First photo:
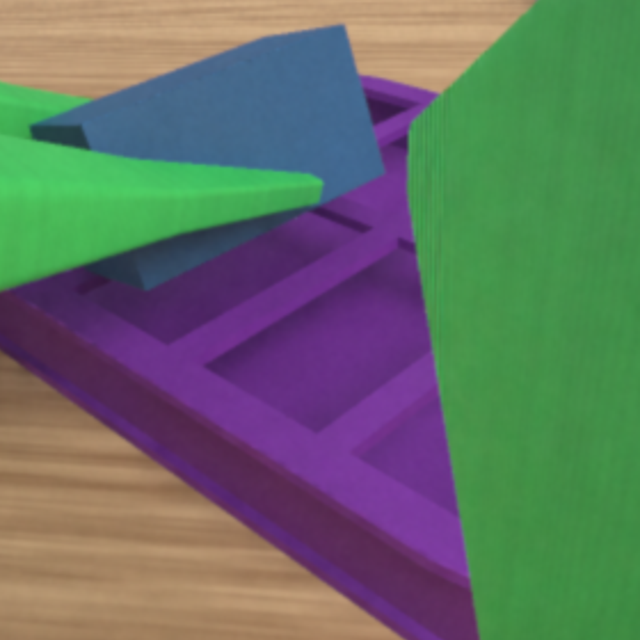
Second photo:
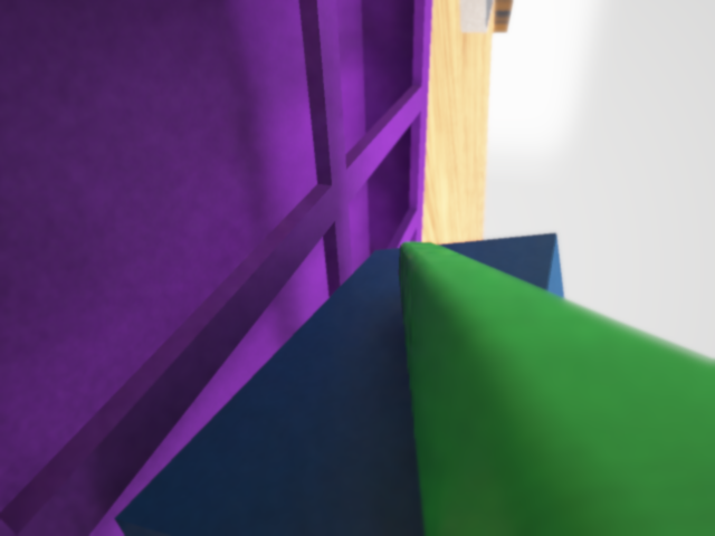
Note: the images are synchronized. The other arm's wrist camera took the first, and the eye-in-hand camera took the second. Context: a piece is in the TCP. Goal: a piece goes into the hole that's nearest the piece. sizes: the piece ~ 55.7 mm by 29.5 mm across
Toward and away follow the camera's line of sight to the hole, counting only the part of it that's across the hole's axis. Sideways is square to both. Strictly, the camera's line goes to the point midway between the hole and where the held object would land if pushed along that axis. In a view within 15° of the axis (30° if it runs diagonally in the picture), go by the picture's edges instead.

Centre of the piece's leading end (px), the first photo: (236, 222)
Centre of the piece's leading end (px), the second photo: (324, 423)
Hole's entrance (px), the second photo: (268, 409)
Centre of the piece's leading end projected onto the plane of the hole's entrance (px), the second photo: (274, 409)
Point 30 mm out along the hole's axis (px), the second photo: (485, 471)
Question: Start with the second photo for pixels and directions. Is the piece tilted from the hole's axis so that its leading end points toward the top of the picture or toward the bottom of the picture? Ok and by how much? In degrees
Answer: 8° down
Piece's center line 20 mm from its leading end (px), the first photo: (203, 126)
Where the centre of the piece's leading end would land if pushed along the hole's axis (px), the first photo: (239, 256)
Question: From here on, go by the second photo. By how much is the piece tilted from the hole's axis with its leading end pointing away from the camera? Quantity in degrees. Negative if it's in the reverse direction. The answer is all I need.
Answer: 16
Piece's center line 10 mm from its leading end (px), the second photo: (389, 430)
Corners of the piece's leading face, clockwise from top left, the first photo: (85, 271), (304, 169), (385, 174), (146, 291)
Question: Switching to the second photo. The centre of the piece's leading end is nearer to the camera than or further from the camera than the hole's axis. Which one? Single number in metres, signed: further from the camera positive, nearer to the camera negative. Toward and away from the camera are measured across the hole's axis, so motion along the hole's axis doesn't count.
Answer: 0.0023
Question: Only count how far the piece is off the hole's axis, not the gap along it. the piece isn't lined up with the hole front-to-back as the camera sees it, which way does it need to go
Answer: forward, toward the camera
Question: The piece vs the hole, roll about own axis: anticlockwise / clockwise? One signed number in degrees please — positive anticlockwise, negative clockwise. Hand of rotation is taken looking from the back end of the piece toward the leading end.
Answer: -9
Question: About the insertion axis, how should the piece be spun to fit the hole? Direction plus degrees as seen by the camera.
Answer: CCW 9°
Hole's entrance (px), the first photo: (228, 257)
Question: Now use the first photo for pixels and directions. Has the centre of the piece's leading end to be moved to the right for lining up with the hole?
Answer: No
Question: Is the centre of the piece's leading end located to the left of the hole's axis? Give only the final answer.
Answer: No
